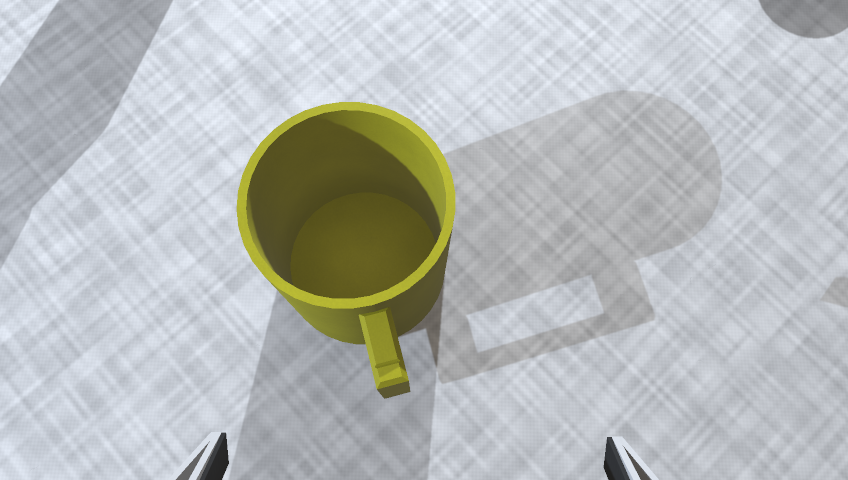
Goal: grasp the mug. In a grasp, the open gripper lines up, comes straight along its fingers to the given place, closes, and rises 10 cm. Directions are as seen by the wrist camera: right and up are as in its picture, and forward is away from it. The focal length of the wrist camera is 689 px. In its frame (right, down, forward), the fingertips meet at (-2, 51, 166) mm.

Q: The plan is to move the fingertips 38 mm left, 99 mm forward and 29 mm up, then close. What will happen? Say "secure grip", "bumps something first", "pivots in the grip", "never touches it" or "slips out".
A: secure grip
